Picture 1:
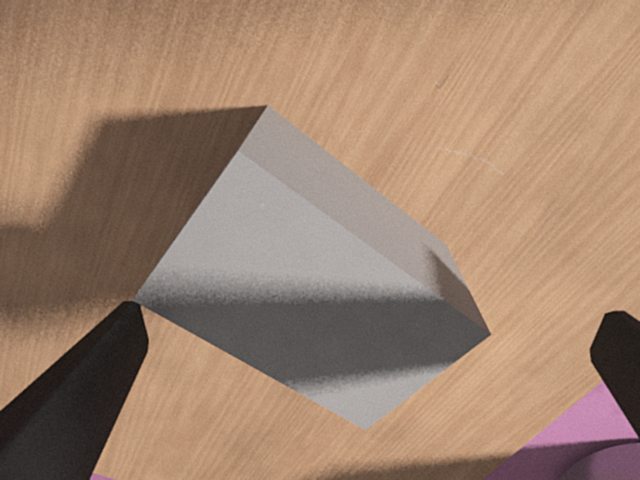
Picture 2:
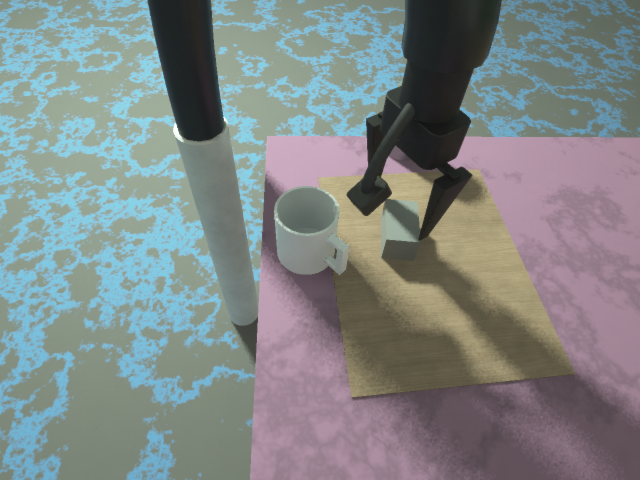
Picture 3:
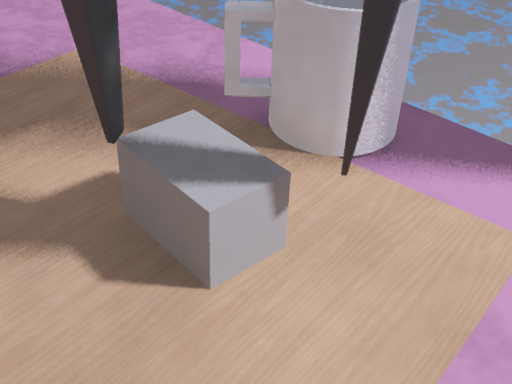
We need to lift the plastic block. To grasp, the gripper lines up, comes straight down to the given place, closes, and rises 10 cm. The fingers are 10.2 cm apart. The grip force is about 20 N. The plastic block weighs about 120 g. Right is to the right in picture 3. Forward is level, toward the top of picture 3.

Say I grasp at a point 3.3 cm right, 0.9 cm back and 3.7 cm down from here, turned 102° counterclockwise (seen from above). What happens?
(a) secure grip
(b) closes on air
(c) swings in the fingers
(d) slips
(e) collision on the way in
d
